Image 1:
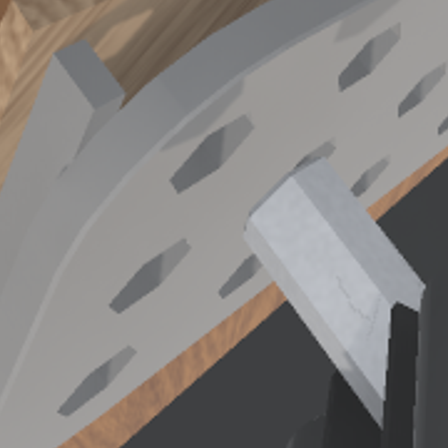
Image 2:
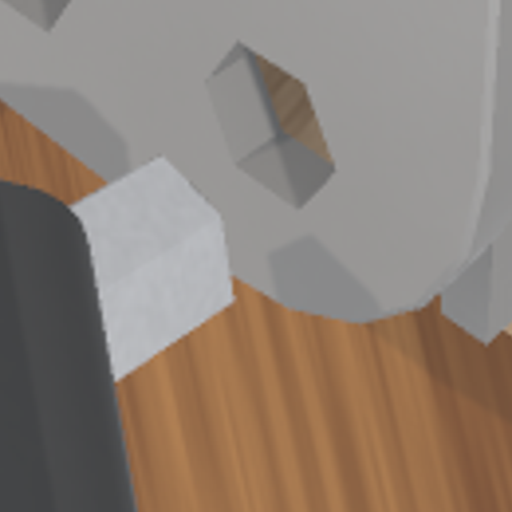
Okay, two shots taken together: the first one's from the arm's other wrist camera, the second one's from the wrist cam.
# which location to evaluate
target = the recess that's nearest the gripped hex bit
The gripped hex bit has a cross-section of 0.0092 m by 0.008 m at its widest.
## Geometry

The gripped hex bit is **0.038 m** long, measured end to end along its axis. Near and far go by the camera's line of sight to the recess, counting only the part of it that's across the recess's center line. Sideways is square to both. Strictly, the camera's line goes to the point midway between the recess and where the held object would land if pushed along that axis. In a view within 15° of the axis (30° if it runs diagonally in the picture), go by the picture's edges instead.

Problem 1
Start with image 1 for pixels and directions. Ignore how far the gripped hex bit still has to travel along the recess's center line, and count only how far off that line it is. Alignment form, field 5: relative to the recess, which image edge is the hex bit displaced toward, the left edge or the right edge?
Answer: Right edge
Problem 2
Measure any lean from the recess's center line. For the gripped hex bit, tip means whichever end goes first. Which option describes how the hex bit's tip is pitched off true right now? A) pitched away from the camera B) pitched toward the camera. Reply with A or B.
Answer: B
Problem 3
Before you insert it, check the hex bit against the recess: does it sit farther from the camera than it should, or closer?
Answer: Closer
